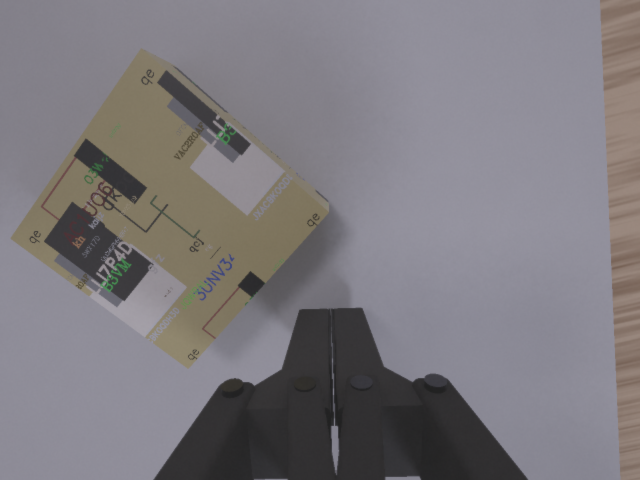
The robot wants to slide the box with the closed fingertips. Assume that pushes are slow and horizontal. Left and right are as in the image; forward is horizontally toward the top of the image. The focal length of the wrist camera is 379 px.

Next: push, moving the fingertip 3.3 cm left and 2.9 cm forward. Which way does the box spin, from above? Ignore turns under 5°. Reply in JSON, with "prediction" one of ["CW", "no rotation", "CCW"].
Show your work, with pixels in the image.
The push goes from (331, 333) to (224, 247).
In the image, it goes mostly left.
The center of mass is at (181, 218).
The push's line passes through the center of mass.
Pushing left, through the center of mass, slides it with almost no turn.
Answer: {"prediction": "no rotation"}

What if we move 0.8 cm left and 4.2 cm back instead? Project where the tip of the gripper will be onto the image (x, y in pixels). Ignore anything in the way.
(307, 442)
